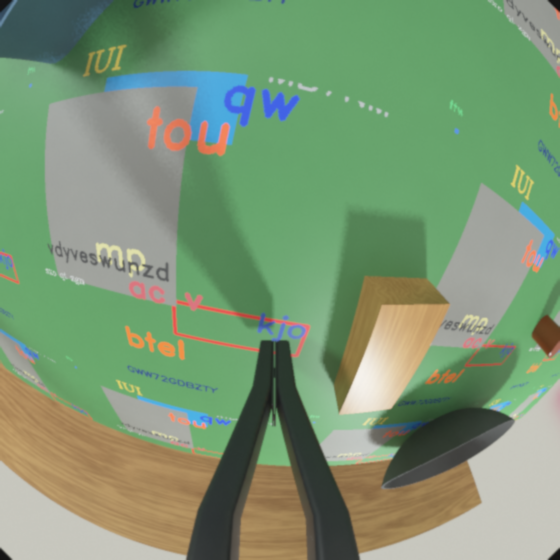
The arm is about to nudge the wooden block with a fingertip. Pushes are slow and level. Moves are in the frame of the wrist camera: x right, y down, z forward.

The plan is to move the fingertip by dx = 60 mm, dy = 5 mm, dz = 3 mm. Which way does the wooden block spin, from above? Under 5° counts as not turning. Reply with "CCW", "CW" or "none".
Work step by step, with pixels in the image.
The push goes from [274, 354] to [379, 356].
In the image, it goes mostly right.
The center of mass is at [382, 355].
The push's line passes through the center of mass.
Pushing right, through the center of mass, slides it with almost no turn.
Answer: none

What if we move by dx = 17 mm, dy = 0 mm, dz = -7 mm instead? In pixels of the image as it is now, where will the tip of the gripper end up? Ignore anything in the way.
[308, 358]
